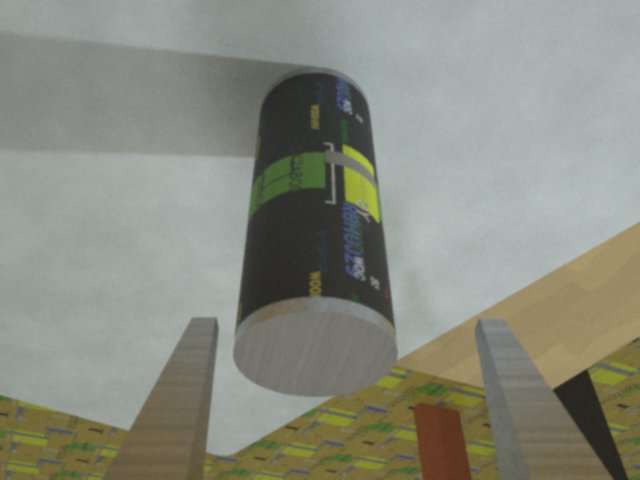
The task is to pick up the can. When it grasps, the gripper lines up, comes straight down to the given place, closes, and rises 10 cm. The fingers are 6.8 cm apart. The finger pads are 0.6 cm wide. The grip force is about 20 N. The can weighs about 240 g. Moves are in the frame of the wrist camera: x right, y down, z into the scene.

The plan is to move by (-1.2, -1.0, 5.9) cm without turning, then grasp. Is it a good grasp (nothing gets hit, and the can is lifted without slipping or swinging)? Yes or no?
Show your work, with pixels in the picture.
Open fingertips: (214, 271) and (398, 272)
Their height above the table: 9.7 cm
Way in: clear.
The fingers overlap it by 3.7 cm from their tips.
Width at the pads: 5.3 cm
Once gripped, the pads press on it head-on.
Weight: about 240 g
Center of mass: (315, 212), 0.1 cm horizontally from the middle of where it's gripped
The pads can hold that.
Answer: Yes
